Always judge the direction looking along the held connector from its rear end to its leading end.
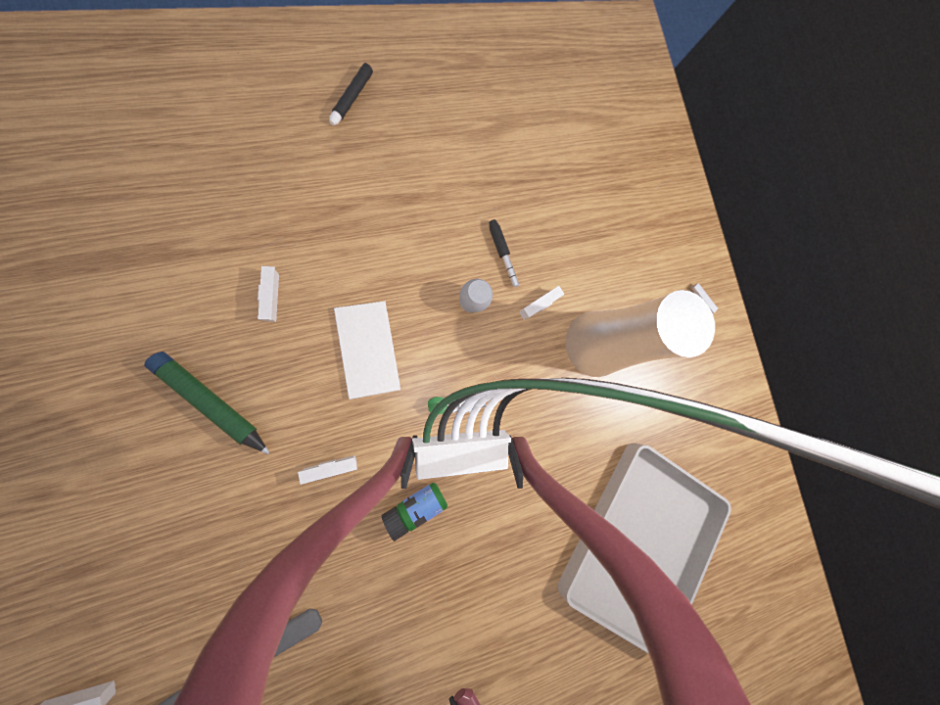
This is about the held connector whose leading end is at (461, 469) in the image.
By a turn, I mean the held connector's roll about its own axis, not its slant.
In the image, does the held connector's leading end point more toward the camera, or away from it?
away
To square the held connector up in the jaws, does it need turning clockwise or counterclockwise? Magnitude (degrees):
clockwise, 13°
